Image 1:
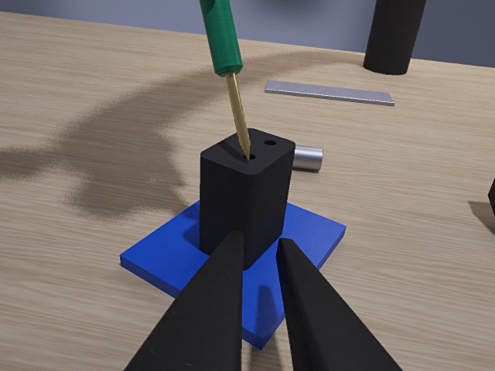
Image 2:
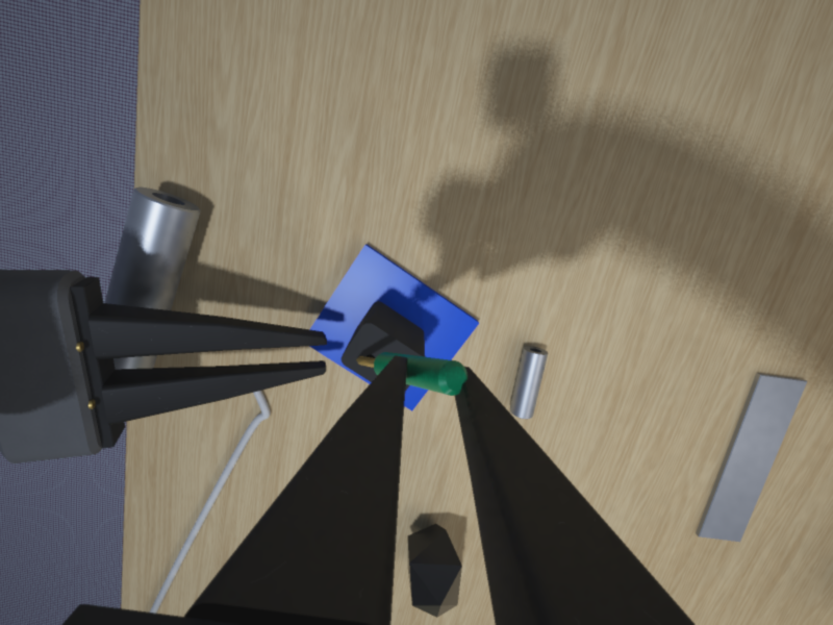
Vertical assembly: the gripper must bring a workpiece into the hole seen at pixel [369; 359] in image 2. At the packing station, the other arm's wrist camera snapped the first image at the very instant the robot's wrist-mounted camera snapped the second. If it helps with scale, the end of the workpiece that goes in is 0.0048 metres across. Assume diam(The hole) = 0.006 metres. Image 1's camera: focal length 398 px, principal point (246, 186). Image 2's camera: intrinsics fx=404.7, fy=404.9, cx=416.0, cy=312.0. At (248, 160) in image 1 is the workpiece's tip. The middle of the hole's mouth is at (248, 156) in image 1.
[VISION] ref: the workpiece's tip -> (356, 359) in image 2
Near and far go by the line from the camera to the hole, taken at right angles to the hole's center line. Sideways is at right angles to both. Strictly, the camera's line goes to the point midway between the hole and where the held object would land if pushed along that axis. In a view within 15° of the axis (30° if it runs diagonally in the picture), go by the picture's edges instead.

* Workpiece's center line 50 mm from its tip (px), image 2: (393, 366)
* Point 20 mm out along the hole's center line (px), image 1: (252, 115)
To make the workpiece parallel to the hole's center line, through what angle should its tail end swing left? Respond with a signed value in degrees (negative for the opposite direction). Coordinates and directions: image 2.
22
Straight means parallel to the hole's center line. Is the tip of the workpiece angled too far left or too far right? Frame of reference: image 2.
Too far left
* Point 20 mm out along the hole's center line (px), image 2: (365, 373)
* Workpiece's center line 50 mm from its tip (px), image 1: (224, 48)
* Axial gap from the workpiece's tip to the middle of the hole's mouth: 2 mm
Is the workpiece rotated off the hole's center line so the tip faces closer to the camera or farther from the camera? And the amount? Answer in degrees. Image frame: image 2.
Farther, 26 degrees
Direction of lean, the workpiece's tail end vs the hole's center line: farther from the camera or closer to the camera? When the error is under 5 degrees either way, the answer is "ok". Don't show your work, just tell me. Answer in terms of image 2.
Closer
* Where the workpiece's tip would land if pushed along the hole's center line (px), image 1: (247, 163)
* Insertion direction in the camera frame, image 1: [-0.07, 0.85, 0.52]
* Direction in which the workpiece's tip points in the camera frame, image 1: [0.21, 0.98, 0.04]
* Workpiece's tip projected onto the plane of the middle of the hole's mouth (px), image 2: (357, 358)
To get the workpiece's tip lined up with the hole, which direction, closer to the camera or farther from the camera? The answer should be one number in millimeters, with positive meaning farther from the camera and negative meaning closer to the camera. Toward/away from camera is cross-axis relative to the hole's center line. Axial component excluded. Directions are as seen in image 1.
8
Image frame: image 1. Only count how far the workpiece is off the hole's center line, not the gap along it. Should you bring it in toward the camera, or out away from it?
Out away from it
